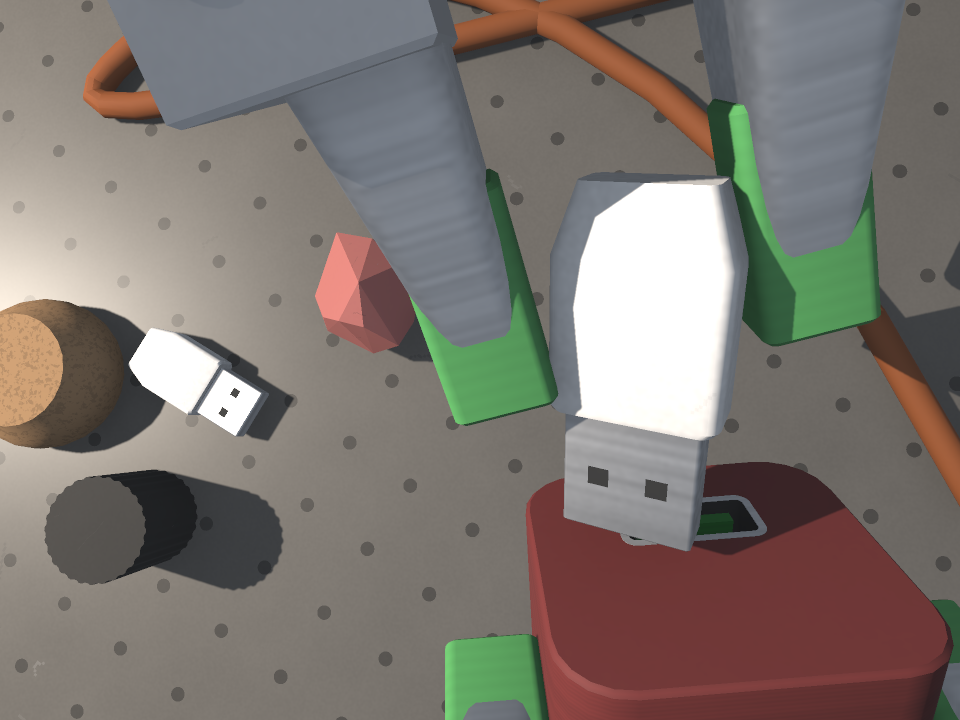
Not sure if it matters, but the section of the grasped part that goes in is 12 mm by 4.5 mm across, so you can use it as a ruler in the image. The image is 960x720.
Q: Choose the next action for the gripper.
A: Twist the grasped part 30° anticlockwise, as seen from its back end. Move the grasped part 5.4 mm to the right and 4.6 mm away from the viewer. Then slide it straight in.
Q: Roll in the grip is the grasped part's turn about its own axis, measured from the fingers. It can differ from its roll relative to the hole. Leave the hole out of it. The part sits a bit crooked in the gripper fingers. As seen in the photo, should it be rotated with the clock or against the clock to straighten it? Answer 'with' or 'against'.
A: against
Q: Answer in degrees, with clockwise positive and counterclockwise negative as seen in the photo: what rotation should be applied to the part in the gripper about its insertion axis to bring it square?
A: -26°
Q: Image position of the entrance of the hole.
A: [687, 519]
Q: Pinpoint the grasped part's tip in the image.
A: [630, 522]
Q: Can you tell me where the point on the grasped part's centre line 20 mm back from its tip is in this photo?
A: [643, 324]
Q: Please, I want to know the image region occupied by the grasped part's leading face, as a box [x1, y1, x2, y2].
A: [562, 495, 699, 554]
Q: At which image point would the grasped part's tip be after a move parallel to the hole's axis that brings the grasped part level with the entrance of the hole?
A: [629, 542]
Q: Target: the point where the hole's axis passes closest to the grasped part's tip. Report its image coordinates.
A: [688, 500]
